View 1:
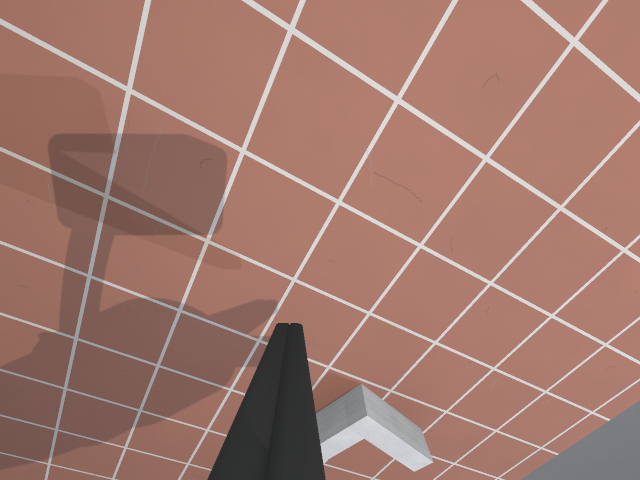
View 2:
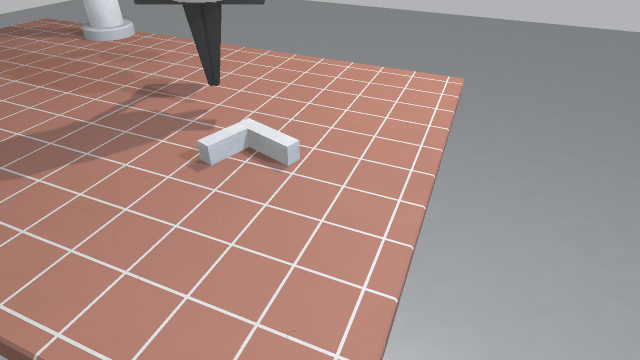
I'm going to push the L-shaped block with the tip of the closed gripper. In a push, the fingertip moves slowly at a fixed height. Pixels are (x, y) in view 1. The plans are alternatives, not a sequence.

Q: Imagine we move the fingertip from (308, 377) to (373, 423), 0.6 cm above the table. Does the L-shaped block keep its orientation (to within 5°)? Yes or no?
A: No

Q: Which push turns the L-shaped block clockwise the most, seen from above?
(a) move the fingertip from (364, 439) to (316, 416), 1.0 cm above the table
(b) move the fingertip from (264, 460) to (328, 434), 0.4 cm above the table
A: (a)

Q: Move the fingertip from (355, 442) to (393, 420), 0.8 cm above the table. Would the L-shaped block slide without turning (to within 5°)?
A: No

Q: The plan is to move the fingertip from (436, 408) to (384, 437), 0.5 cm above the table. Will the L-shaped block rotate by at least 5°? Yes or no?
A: Yes

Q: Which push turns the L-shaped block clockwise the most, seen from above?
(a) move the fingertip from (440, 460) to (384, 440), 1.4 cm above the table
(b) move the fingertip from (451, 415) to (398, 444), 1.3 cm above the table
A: (b)

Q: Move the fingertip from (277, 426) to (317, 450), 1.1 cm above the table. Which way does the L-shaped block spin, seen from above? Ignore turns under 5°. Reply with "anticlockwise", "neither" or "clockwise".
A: anticlockwise

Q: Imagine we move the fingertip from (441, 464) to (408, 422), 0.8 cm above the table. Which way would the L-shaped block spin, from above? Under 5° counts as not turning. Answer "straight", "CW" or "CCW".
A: CCW

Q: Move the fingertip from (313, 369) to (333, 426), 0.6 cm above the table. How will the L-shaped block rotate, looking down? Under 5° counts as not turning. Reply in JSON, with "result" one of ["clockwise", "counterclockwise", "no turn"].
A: {"result": "counterclockwise"}

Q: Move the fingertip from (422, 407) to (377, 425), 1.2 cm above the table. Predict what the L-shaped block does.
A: It slides along with almost no turn.
